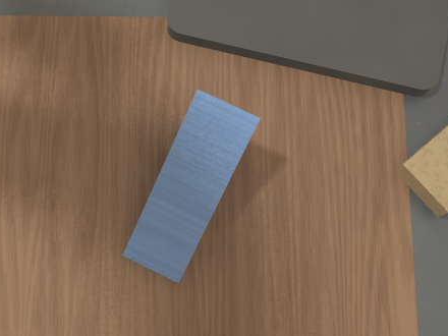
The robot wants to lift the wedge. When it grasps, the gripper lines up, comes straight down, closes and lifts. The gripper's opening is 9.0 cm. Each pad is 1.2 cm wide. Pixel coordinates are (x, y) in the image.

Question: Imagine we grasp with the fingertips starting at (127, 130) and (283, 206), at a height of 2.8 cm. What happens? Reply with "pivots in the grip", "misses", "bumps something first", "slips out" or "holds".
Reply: holds
